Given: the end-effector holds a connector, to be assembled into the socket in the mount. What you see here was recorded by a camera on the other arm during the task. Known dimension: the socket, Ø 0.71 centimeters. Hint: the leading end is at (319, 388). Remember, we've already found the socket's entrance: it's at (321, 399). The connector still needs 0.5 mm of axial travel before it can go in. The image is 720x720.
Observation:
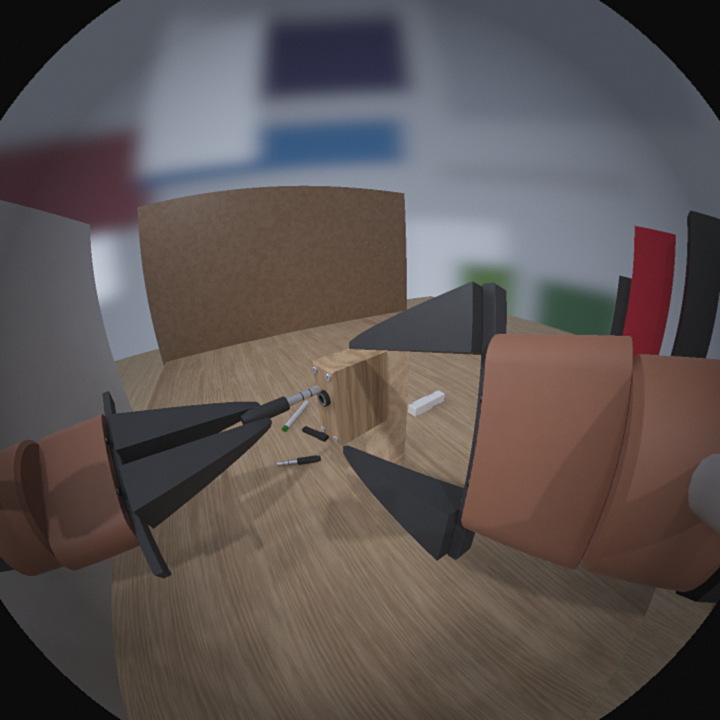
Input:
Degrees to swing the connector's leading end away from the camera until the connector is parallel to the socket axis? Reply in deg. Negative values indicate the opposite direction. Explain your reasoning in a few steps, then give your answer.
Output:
If it were straight, the connector would be seen about 64° from end-on
It's seen about 58° from end-on
Its tail end leans 64 - 58 = 6° nearer to the camera, so its leading end points further from the camera
=> -6

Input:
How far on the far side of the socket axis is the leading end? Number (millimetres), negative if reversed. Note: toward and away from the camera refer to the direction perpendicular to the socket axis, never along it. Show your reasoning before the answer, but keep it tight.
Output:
Leading end at (319, 388), socket at (321, 399)
Gap along the axis ≈ 0.5 mm
Pushed straight in, it lands at (319, 388)
Its miss has a component of 2.5 px nearer to the camera
Scale that way ≈ 0.58 px/mm
Offset = 2.5 / 0.58 = 4.3 mm
=> -4.3

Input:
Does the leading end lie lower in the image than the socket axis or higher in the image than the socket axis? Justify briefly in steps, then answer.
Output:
Leading end at (319, 388), socket at (321, 399)
Gap along the axis ≈ 0.5 mm
Pushed straight in, it lands at (319, 388)
Its miss has a component of 10.4 px toward the top of the picture
Scale that way ≈ 1.32 px/mm
Offset = 10.4 / 1.32 = 7.9 mm
=> higher

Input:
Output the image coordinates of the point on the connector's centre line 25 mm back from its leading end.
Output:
(291, 400)

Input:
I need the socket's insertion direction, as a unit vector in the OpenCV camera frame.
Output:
[0.75, -0.29, 0.59]

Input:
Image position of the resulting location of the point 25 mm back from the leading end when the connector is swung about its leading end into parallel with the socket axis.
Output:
(290, 401)
